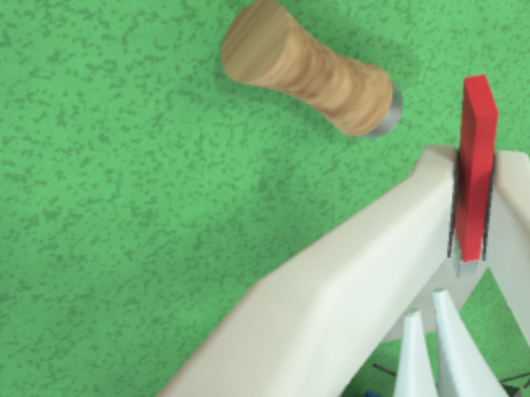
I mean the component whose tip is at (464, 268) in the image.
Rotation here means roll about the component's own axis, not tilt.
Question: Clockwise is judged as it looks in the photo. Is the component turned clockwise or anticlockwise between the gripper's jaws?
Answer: Anticlockwise
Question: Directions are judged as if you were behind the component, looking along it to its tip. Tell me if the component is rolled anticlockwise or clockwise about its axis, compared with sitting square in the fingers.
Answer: Anticlockwise
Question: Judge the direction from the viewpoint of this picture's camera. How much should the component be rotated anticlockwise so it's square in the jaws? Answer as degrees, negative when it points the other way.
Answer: -19
